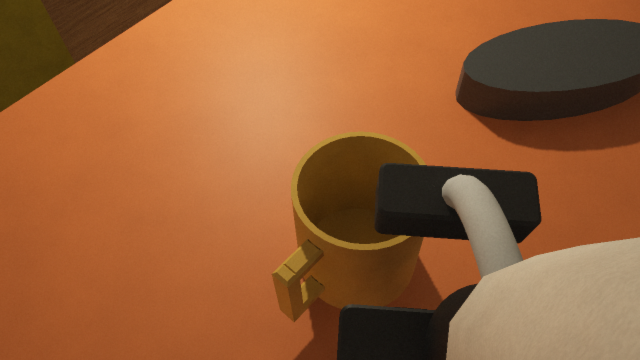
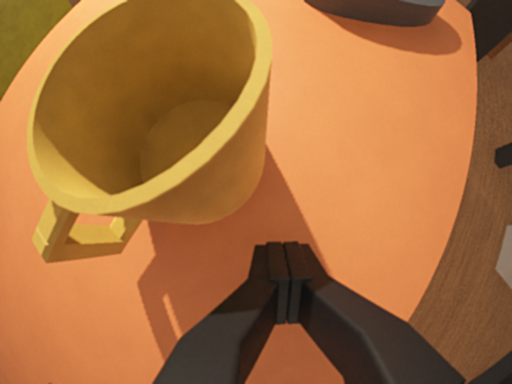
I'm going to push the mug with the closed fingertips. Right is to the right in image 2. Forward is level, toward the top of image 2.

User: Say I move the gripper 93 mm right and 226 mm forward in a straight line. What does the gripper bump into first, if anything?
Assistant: The oval block
